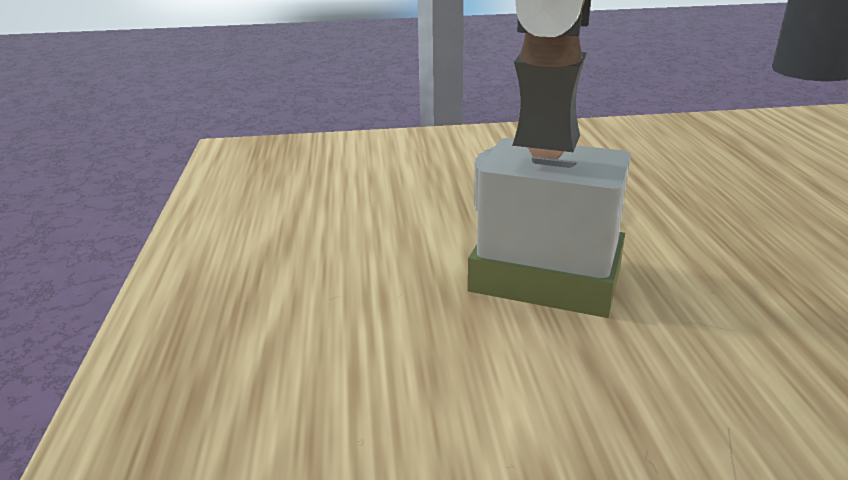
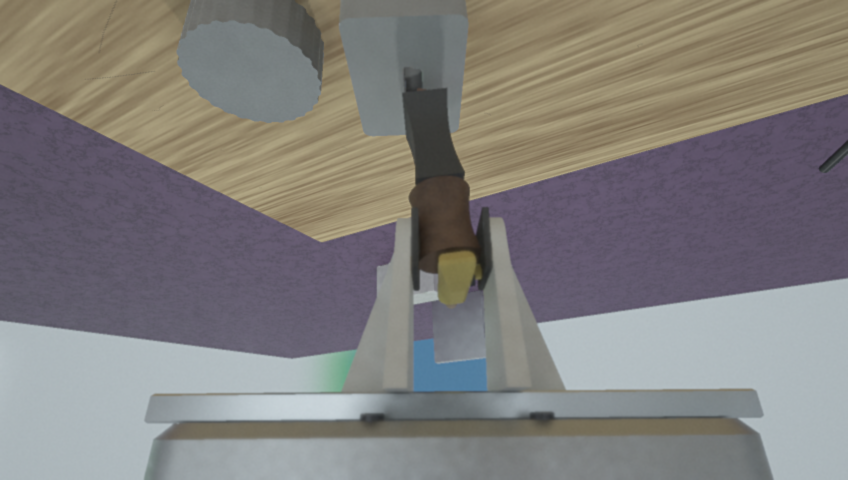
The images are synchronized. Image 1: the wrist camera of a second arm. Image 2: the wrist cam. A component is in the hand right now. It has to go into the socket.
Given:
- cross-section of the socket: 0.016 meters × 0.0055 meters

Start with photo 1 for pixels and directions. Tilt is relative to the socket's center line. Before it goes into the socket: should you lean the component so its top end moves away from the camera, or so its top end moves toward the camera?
away
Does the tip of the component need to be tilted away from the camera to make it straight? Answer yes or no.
no
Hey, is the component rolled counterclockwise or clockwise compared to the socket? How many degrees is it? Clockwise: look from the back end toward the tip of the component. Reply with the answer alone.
0.0°
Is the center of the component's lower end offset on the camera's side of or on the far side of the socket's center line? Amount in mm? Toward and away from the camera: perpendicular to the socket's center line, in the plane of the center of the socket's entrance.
2.2 mm to the camera's side
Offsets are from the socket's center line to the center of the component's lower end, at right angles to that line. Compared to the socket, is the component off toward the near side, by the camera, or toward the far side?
Toward the near side, 2.2 mm.
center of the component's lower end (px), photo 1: [545, 156]
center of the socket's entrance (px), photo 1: [553, 162]
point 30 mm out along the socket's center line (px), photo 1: [559, 79]
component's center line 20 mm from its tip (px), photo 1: [548, 103]
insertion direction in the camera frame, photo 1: [0.02, 0.87, 0.49]
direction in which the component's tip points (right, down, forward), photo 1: [0.06, 0.83, 0.56]
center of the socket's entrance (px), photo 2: [413, 87]
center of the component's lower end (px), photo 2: [422, 99]
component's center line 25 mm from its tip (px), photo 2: [433, 164]
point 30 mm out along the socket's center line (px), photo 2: [417, 165]
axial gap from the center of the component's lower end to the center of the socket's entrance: 3.1 mm
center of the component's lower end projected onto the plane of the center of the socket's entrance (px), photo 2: [422, 92]
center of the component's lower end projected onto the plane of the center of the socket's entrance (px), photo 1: [545, 164]
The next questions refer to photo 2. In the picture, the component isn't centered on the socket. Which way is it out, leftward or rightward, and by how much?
Rightward, 2.6 mm
